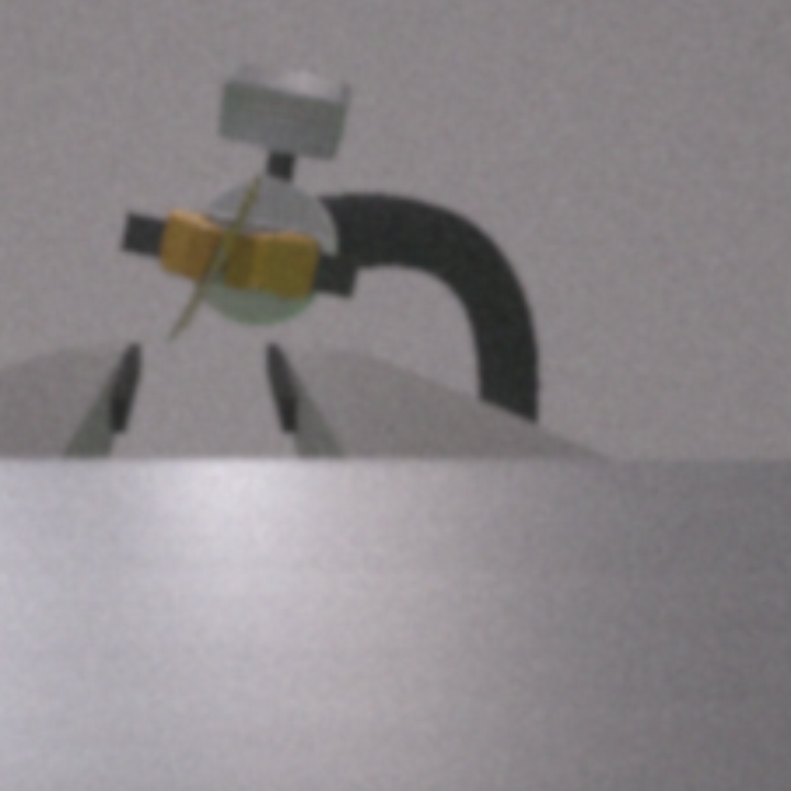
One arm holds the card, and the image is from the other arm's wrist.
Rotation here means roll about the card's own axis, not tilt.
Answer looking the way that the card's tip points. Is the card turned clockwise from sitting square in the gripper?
no

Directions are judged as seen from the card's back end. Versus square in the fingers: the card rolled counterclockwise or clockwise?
counterclockwise
